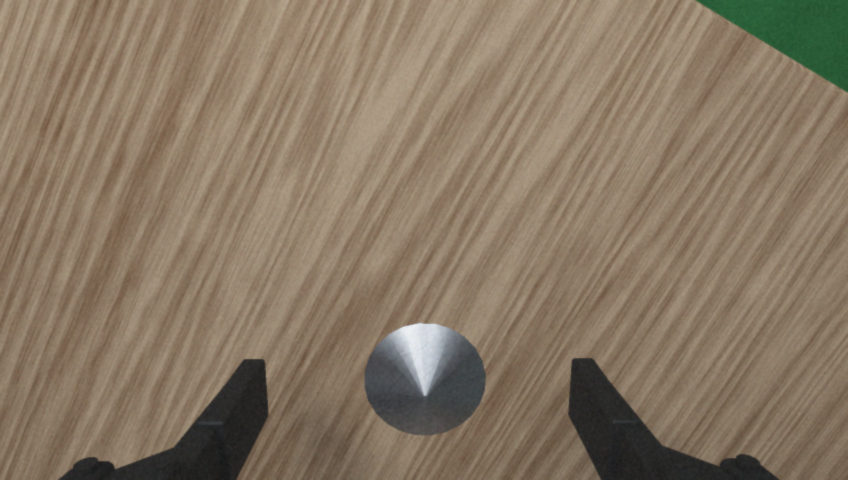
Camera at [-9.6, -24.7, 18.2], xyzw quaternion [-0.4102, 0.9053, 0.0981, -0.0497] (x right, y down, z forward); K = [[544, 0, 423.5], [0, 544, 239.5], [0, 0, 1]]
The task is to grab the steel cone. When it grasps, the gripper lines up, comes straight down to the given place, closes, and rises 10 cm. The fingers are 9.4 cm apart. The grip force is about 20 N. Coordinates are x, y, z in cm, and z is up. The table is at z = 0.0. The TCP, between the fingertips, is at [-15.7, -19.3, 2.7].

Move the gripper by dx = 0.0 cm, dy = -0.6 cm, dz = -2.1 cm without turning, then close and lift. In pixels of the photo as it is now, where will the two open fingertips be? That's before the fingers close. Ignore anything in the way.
[295, 347] and [565, 347]

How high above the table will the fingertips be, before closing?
0.6 cm

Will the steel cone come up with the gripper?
No
